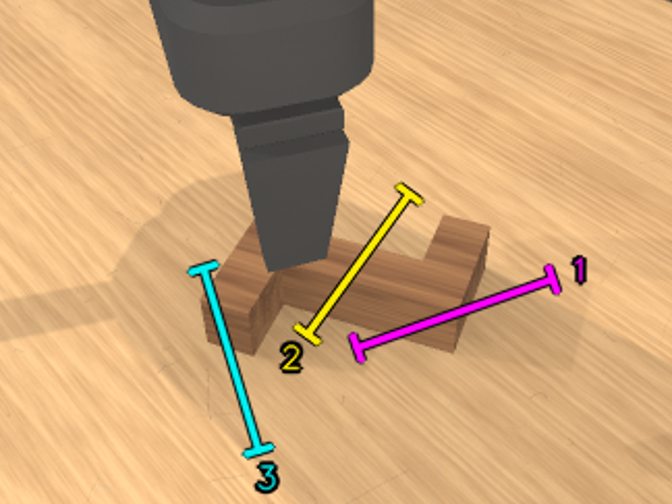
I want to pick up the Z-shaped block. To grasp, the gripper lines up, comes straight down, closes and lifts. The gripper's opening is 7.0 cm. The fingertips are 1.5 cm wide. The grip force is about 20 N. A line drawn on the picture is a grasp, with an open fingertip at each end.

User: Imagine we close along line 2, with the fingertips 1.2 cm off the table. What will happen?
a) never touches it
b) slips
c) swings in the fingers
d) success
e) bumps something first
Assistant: d
